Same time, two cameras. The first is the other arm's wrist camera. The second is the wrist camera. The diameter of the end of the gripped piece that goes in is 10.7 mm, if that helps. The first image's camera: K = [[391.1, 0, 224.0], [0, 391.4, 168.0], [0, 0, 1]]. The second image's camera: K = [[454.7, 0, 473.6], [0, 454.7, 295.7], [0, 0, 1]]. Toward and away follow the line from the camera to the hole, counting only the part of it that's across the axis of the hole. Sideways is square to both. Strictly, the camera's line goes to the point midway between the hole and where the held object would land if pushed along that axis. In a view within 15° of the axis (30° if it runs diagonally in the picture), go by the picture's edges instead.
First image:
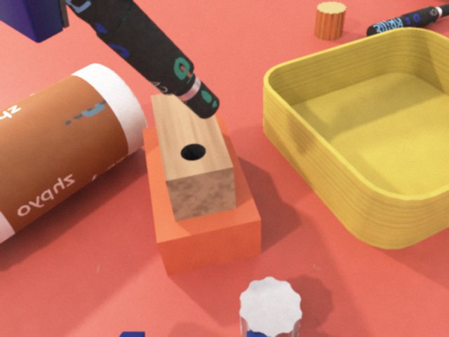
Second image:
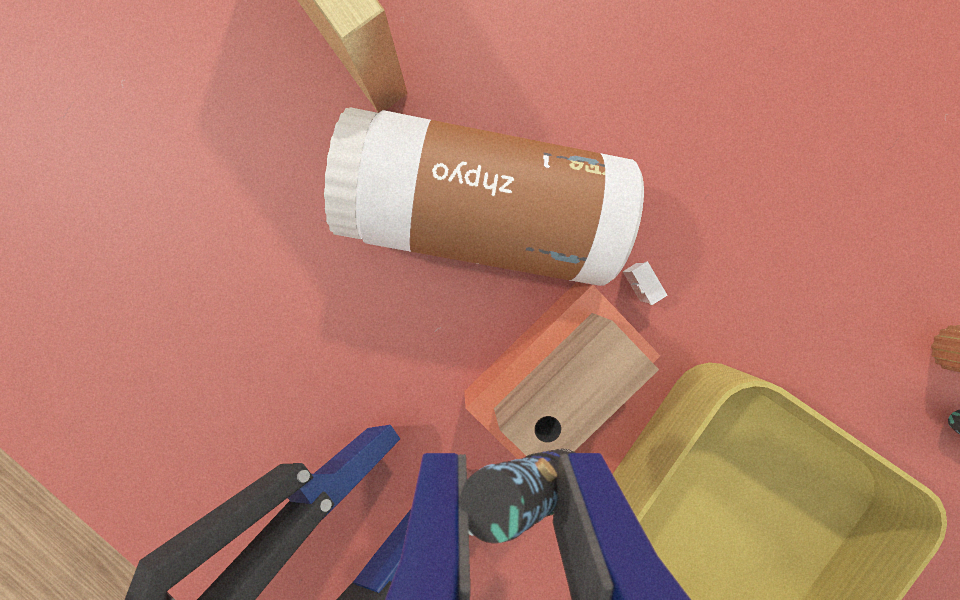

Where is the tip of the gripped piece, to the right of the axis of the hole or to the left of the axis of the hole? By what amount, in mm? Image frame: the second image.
1.9 mm right

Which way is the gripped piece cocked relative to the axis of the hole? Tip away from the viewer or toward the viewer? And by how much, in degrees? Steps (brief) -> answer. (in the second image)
Tip at (576, 468)
50 mm back along its center line: (539, 484)
If it were straight, that would be at (630, 561)
The difference has a component of 92.0 px toward the viewer
At about 3.73 px/mm, that's 92.0 / 3.73 = 24.7 mm
Its tail end leans asin(24.7 / 50) = 30° that way, so its tip points away from the viewer
Final answer: 30° away

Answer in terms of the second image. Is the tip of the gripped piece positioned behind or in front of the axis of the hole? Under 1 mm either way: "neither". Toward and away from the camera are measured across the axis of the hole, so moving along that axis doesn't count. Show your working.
The second image: tip at (576, 468), hole at (547, 429)
The first image: tip at (209, 107), hole at (193, 152)
Let g be the gap along the axis, d the offset away from the second image's camera, and s the offset to the right in the second image
s ≈ 1.9 mm
In the second image it looks 16.4 mm out along the axis: 0.4 g + 0.92 d - 0.01 s = 16.4
In the first image it looks 16.1 mm out along the axis: 0.75 g - 0.13 d + 0.65 s = 16.1
Solving: g = 21.3 mm, d = 8.6 mm
Final answer: behind
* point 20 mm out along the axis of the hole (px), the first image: (187, 114)
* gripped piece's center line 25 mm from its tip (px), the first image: (167, 68)
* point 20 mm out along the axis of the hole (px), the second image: (559, 449)
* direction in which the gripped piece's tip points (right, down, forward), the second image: [0.39, 0.26, 0.88]
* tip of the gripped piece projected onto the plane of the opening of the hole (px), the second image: (562, 444)
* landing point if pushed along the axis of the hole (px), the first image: (213, 148)

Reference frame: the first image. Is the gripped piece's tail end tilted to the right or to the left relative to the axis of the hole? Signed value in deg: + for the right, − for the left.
-31

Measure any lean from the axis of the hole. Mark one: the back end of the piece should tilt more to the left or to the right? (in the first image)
right

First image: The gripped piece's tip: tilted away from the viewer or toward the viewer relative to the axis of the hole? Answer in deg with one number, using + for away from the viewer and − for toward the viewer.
9

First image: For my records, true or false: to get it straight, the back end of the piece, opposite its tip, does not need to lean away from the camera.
False
